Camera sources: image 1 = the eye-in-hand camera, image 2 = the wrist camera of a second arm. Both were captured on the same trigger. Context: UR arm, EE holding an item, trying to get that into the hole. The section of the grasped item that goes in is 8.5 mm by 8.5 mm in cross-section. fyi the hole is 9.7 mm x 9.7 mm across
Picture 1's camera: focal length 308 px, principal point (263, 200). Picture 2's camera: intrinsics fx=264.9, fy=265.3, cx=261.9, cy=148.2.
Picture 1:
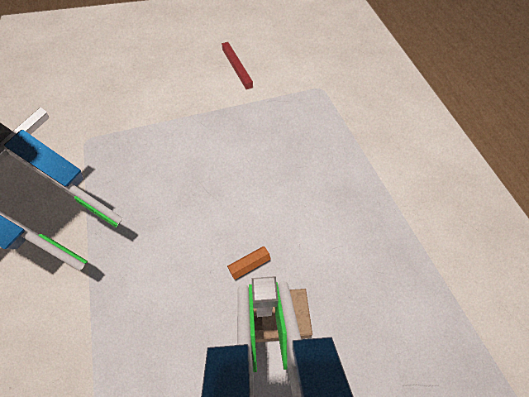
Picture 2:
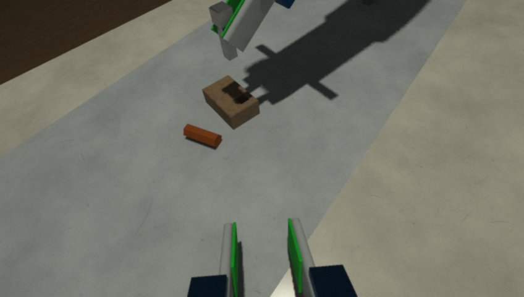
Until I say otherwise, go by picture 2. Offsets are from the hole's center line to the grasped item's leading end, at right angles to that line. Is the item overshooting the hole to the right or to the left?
left
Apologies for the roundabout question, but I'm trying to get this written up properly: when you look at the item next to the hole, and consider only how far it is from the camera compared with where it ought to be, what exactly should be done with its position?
Move it closer to the camera
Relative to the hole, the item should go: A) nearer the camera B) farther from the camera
A
